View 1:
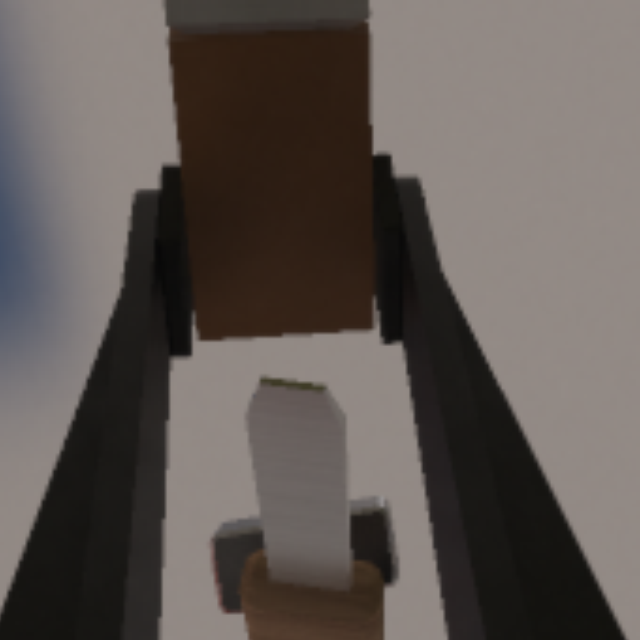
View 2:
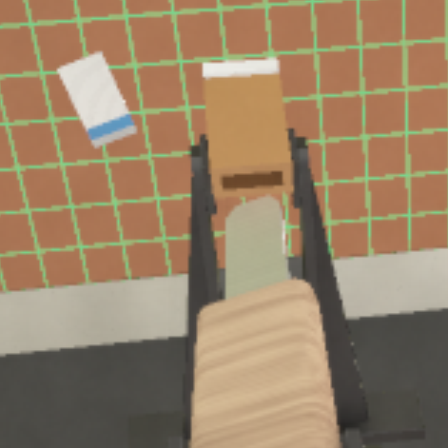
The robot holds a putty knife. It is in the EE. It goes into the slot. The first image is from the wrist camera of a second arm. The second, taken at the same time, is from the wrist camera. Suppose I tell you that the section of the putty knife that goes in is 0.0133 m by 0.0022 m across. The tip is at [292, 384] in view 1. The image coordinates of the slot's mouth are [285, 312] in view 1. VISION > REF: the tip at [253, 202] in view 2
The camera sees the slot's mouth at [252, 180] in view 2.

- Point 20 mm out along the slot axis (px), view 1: [293, 442]
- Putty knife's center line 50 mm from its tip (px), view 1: [308, 552]
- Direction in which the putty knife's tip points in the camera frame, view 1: [0.03, -0.61, -0.79]
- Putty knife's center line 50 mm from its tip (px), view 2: [257, 289]
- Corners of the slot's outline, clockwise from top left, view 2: [220, 175], [282, 171], [283, 185], [222, 190]
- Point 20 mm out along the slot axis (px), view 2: [258, 234]
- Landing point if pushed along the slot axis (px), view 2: [249, 160]
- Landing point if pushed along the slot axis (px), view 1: [286, 283]

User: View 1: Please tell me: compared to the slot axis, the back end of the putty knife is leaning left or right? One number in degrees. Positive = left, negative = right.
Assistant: -1

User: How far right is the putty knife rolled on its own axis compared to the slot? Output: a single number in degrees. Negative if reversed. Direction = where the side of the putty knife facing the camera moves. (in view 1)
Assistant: -14

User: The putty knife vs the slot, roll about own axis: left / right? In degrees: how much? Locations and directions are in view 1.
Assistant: Left, 14 degrees

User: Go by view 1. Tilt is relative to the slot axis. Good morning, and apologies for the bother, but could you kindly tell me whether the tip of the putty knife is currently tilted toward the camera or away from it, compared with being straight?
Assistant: Toward

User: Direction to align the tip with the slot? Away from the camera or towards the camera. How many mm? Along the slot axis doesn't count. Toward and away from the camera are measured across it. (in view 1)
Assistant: Towards, 6 mm

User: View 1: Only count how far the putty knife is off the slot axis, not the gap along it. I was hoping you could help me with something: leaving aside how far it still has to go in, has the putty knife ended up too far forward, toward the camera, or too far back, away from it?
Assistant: back

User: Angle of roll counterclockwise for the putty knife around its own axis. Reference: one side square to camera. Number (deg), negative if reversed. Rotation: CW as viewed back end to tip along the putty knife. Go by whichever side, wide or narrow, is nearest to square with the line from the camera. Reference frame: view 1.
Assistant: 16

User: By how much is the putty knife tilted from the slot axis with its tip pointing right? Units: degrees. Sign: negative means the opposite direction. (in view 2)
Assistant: 1

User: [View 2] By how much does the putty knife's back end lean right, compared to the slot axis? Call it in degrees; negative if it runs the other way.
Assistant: -1
